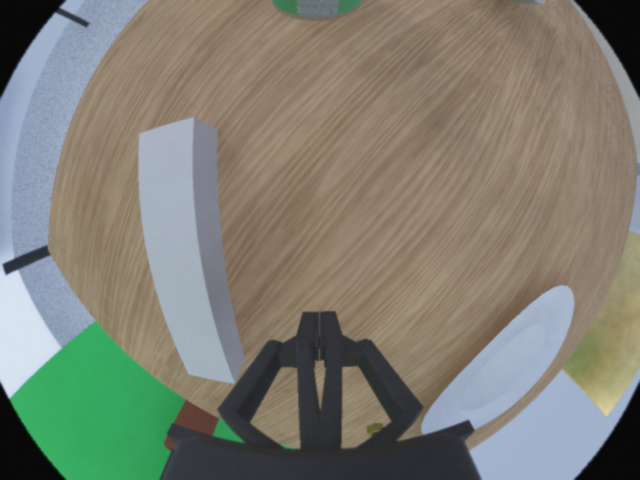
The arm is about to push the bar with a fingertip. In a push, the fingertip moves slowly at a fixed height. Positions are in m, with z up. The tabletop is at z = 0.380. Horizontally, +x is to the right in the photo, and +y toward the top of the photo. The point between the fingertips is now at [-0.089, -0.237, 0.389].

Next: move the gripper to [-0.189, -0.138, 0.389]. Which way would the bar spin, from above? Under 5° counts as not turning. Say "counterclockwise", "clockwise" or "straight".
counterclockwise

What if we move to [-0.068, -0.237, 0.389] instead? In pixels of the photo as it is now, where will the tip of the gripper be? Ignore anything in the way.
[352, 317]
